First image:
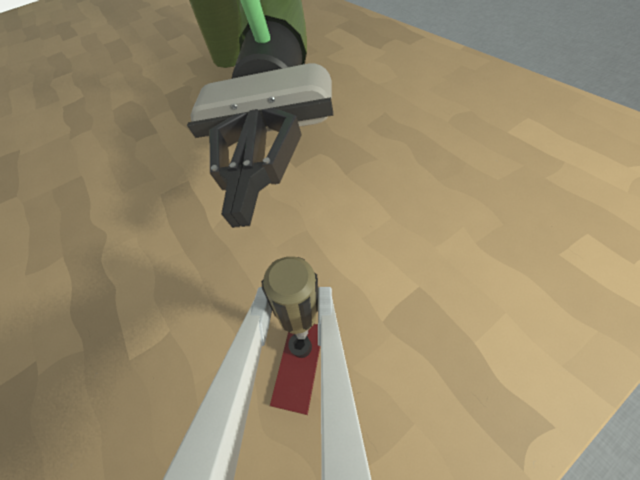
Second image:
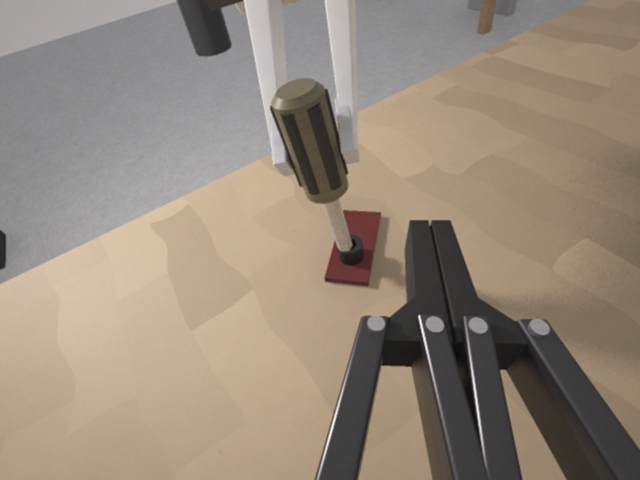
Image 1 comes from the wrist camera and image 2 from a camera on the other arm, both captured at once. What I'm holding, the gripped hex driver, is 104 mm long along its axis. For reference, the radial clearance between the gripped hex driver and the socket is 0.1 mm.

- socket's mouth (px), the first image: (299, 343)
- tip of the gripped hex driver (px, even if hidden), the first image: (301, 333)
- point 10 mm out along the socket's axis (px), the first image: (296, 340)
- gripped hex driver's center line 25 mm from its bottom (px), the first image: (299, 324)
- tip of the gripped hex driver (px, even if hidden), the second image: (345, 246)
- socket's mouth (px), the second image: (349, 243)
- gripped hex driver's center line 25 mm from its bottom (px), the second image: (336, 218)
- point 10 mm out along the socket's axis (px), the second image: (348, 233)
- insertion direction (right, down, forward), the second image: [0.14, 0.67, 0.73]
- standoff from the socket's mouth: 4.9 mm
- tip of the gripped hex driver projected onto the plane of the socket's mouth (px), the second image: (345, 251)
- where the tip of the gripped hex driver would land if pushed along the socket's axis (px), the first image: (302, 334)
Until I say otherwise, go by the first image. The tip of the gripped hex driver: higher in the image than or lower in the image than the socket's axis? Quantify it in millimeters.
6.6 mm higher
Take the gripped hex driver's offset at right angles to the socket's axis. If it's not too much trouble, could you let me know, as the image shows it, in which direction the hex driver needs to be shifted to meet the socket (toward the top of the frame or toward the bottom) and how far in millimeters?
Toward the bottom of the frame, 6.6 mm
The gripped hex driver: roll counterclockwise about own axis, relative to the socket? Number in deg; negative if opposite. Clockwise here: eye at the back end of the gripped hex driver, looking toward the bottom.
11
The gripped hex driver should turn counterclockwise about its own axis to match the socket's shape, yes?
no
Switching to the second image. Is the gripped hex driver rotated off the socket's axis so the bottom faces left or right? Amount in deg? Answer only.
6 deg right
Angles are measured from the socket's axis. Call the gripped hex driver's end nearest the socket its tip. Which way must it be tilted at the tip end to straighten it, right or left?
left
